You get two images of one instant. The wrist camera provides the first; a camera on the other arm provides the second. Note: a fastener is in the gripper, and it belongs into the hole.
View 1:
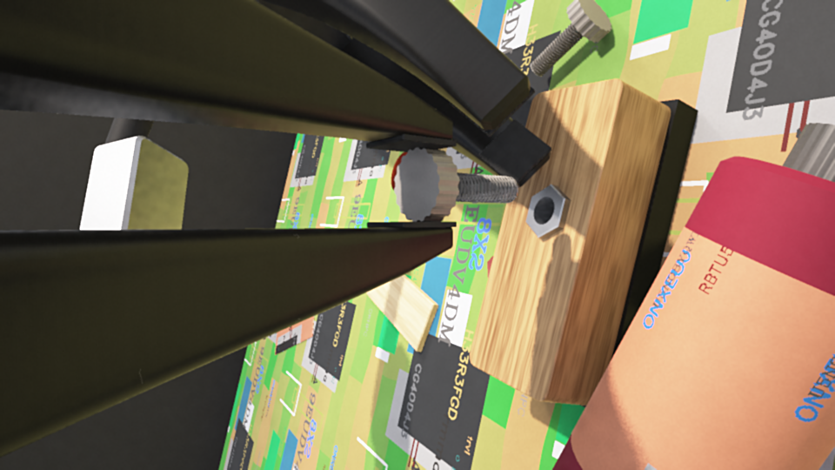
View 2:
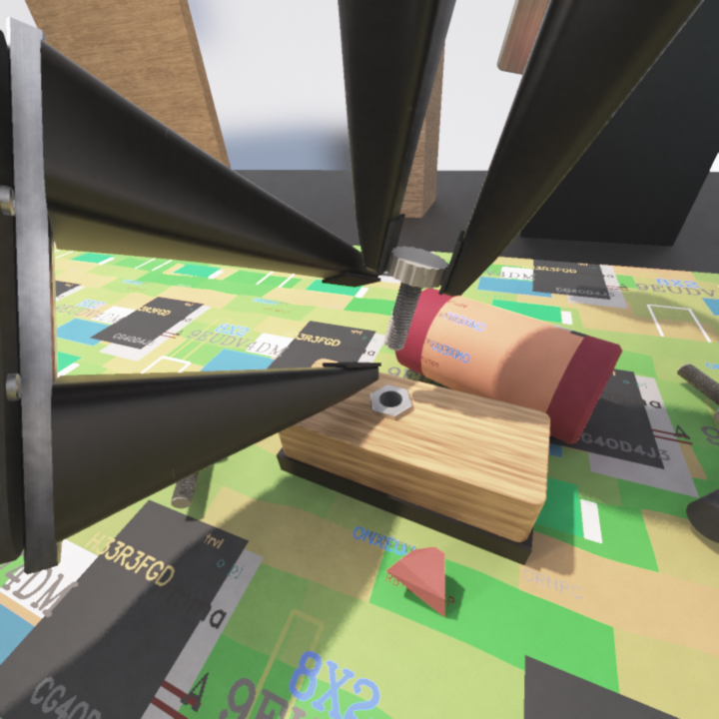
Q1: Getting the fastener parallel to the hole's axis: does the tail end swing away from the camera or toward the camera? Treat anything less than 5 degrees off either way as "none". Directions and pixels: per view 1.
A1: away
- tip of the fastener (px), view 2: (393, 345)
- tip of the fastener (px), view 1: (508, 190)
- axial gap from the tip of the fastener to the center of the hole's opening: 21.5 mm

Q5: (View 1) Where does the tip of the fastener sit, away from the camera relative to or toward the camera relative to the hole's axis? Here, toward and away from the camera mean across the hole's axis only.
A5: toward

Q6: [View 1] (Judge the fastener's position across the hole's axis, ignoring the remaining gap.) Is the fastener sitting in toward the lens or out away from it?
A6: in
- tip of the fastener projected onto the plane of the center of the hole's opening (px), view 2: (393, 386)
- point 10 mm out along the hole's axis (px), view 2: (390, 380)
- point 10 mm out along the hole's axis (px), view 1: (521, 203)

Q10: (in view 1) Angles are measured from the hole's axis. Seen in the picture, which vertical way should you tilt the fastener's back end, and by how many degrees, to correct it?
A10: Up, 11°

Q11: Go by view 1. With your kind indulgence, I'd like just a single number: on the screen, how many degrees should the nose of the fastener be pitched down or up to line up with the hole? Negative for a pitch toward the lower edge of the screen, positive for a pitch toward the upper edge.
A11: -11°
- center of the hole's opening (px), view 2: (390, 398)
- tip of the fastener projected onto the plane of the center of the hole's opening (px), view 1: (560, 207)
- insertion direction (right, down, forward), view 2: [0.07, 0.78, 0.62]
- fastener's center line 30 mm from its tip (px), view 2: (416, 270)
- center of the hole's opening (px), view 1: (543, 210)

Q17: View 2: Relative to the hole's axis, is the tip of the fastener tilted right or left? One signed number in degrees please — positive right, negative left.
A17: -15

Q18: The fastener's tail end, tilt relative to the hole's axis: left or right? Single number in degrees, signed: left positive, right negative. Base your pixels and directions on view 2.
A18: -15
